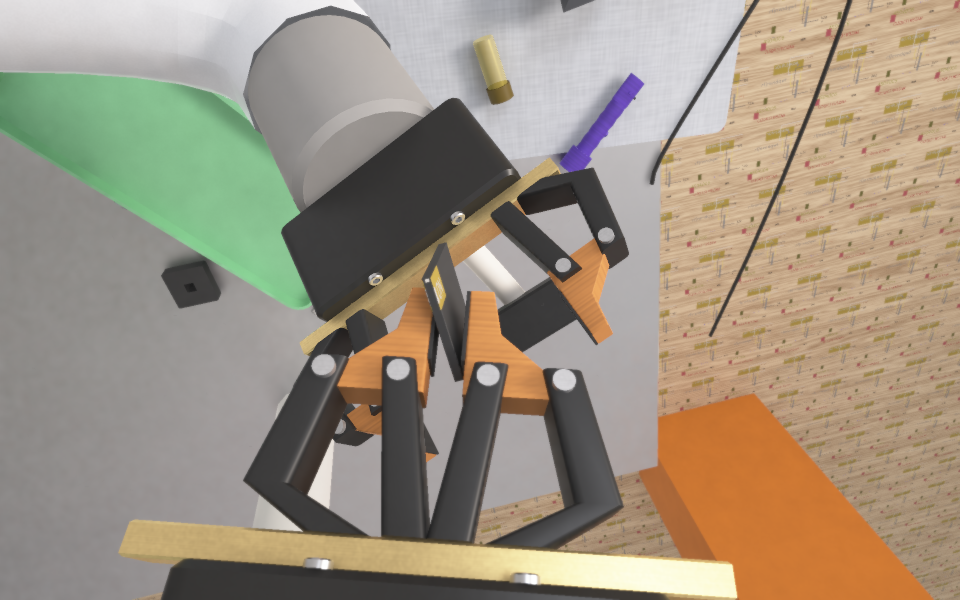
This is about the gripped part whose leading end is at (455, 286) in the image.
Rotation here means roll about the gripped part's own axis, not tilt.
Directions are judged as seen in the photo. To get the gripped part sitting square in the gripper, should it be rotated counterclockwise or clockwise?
clockwise
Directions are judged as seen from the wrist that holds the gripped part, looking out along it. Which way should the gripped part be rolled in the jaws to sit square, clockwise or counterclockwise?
clockwise
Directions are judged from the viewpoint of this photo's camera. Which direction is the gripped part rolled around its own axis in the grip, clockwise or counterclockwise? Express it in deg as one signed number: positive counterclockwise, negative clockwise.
18
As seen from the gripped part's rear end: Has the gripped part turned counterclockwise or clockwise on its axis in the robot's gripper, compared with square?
counterclockwise
